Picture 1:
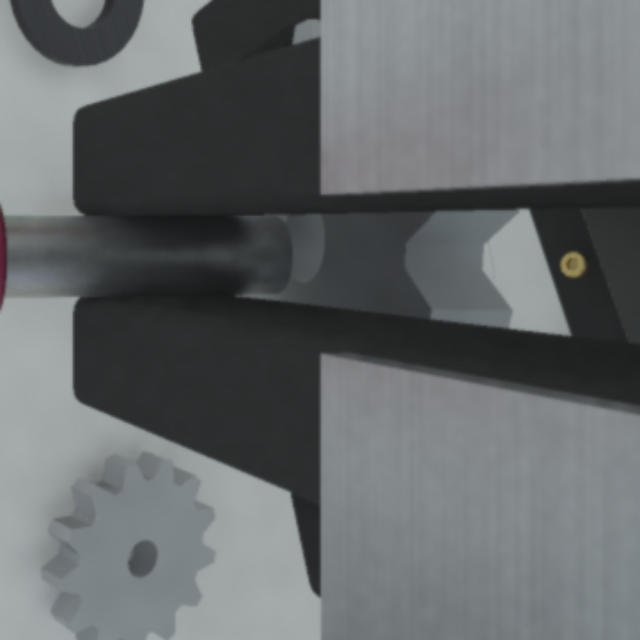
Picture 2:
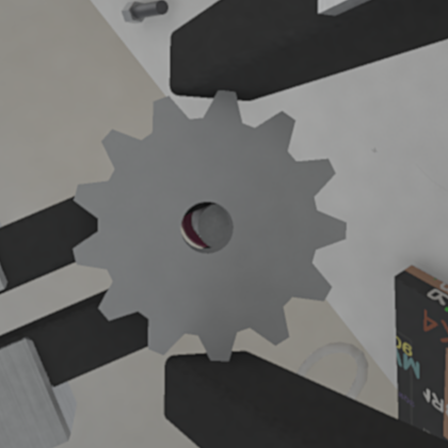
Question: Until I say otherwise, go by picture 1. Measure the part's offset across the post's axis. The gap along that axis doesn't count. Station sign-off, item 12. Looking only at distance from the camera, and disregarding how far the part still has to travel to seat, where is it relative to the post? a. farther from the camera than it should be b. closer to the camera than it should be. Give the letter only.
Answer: b
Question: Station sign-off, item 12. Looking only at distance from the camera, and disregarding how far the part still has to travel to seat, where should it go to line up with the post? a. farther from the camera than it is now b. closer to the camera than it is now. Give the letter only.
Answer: a
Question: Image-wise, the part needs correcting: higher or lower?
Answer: Lower
